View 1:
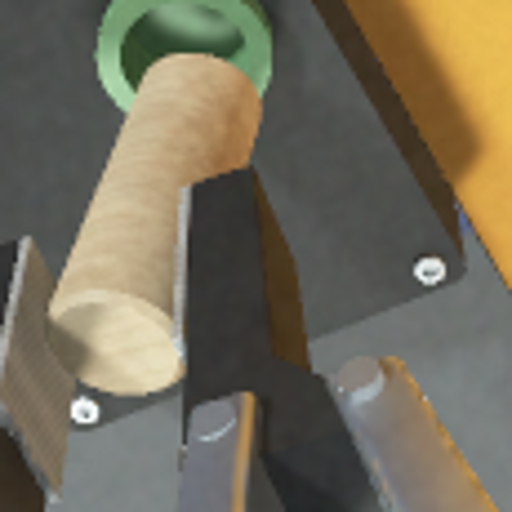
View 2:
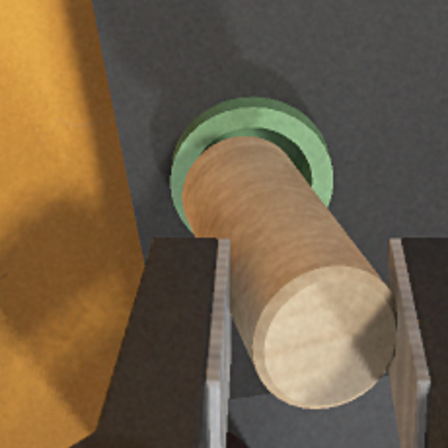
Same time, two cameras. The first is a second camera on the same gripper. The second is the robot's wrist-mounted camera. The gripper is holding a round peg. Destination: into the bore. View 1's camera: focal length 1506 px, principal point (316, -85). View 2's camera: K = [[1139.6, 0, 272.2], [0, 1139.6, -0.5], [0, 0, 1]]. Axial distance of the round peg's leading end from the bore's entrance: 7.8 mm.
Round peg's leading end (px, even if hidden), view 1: (202, 97)
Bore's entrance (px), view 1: (184, 59)
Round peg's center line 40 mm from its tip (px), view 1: (131, 299)
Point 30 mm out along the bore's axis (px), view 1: (169, 174)
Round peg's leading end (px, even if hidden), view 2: (238, 189)
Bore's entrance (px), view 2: (252, 182)
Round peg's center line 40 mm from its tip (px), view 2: (311, 309)
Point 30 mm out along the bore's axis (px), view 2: (258, 278)
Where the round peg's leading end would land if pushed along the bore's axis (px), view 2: (238, 167)
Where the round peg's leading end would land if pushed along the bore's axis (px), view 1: (204, 69)
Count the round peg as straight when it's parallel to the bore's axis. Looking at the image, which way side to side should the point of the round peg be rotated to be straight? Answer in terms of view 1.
Left
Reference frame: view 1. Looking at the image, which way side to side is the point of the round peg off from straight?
Right
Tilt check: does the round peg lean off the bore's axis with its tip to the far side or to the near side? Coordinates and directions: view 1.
Near side
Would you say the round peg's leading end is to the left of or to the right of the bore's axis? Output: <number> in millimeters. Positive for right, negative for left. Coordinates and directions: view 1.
3.3
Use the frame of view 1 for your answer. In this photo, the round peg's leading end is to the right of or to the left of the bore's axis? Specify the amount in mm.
Right, 3.3 mm
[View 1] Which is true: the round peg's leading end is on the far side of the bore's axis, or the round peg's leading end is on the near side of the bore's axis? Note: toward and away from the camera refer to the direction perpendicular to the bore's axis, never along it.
Far side
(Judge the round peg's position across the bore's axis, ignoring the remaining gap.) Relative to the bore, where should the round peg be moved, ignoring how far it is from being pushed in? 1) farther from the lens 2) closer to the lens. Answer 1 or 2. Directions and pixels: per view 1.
2
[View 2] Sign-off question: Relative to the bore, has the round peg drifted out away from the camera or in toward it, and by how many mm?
In toward the camera, 2.9 mm
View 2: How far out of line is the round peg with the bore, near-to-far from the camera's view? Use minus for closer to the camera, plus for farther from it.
-2.9 mm
